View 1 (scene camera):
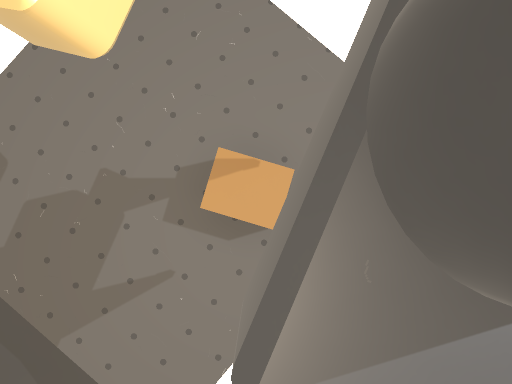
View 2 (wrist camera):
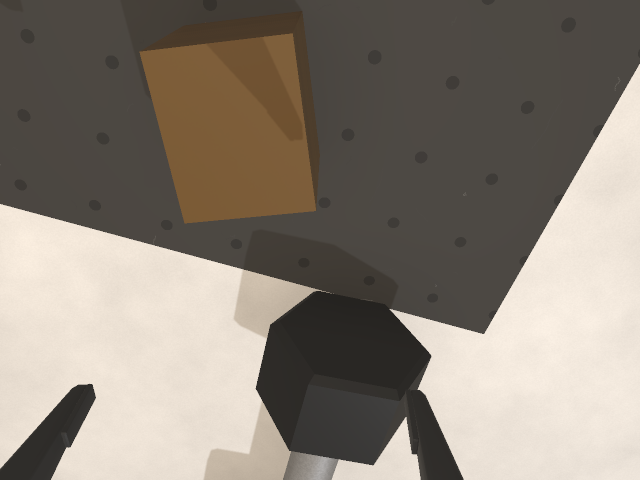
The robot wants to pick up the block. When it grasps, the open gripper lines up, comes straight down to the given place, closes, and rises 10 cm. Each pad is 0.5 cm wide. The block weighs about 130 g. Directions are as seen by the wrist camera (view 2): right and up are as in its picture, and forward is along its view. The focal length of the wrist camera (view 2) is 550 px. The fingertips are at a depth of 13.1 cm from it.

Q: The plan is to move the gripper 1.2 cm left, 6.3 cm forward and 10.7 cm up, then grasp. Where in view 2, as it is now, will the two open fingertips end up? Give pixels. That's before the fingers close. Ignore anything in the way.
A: (134, 38) and (343, 39)

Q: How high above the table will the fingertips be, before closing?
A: 1.8 cm

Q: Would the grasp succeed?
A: Yes

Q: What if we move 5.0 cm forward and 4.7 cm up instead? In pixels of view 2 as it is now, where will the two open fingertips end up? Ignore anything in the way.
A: (156, 206) and (381, 209)
